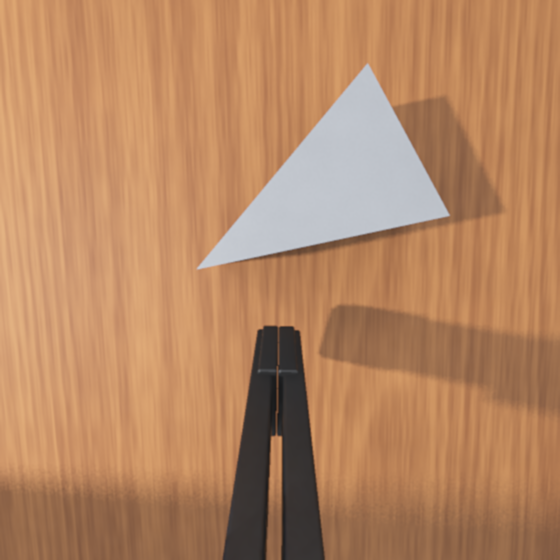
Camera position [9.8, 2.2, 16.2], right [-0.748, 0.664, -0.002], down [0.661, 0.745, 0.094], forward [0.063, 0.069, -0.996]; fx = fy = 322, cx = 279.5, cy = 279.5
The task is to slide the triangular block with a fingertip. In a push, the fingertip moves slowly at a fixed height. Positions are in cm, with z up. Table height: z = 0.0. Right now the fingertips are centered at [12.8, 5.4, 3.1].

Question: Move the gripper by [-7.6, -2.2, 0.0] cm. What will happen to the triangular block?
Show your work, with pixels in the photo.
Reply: The push goes from [278, 354] to [384, 190].
In the photo, it goes mostly up.
The center of mass is at [327, 195]. Projected to the push's height, it's at [330, 191].
The push's line passes right of the center of mass.
Pushing up, right of the center of mass, turns it counterclockwise.
Answer: It slides, and turns counterclockwise by about 20° (seen from above).

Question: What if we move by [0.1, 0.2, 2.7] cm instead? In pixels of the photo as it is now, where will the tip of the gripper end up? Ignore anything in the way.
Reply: [278, 386]

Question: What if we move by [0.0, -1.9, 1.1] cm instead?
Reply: [245, 327]

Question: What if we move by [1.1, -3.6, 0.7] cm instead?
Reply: [196, 309]

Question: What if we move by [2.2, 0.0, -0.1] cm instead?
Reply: [239, 386]

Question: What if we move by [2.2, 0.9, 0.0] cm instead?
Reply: [253, 403]

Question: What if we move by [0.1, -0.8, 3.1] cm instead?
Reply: [258, 368]
